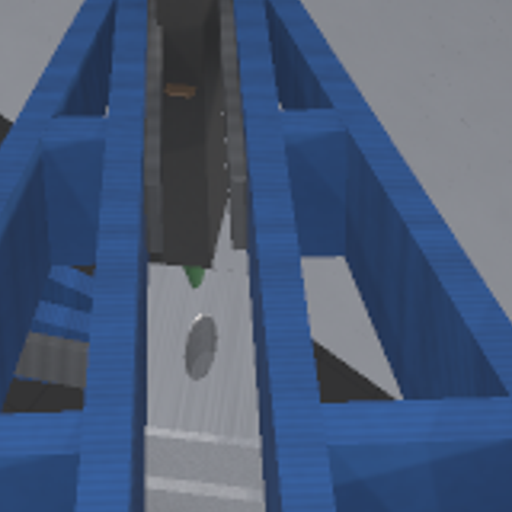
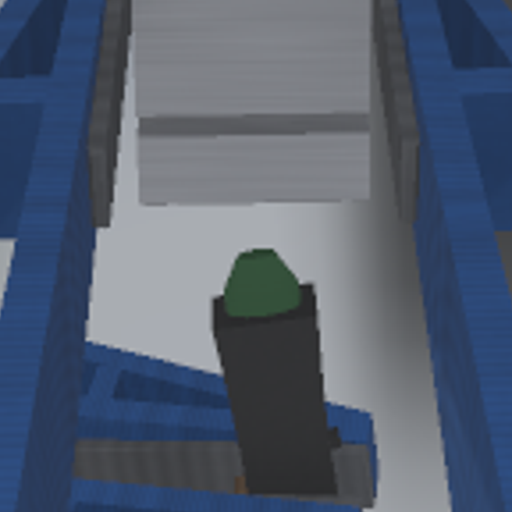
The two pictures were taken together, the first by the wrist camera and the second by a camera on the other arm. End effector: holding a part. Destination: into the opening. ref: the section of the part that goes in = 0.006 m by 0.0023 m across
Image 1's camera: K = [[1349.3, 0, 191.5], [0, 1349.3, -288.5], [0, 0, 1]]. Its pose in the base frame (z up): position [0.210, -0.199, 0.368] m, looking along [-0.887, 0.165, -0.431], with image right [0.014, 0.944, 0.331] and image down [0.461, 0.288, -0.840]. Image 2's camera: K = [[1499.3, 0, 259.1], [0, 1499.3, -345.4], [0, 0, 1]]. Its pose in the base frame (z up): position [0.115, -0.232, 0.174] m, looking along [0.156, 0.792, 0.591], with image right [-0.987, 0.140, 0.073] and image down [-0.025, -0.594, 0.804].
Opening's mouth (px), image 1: (200, 345)
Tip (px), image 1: (197, 275)
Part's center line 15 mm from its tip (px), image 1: (193, 126)
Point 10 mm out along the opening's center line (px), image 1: (194, 264)
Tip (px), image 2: (255, 253)
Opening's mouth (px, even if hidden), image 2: (253, 155)
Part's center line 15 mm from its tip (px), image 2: (280, 413)
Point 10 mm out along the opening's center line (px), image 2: (255, 269)
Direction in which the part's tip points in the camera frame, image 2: [-0.13, -0.96, -0.25]
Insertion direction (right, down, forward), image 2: [-0.01, -0.97, -0.25]
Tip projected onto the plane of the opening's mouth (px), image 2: (254, 154)
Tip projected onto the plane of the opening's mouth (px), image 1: (202, 345)

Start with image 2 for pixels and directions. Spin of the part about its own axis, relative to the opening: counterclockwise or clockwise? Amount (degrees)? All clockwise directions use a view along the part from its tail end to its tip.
2 deg clockwise

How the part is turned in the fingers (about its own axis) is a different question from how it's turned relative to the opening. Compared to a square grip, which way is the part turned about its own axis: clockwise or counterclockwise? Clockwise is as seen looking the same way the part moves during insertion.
Clockwise
